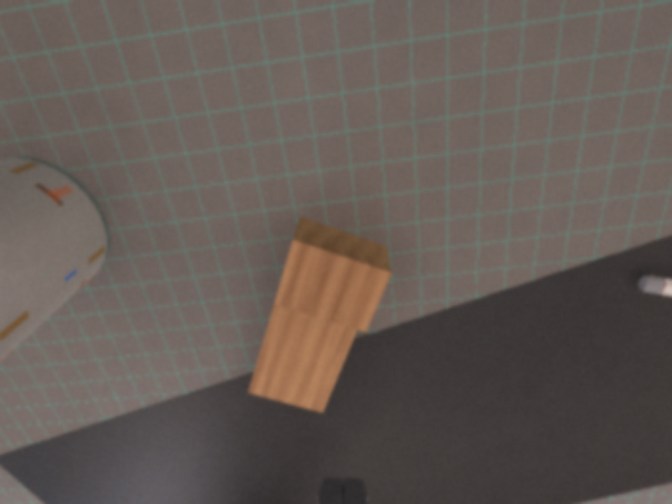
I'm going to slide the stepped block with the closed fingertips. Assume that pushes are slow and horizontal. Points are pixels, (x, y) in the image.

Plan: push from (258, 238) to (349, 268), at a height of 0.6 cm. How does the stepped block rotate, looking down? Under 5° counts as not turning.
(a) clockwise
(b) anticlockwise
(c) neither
a
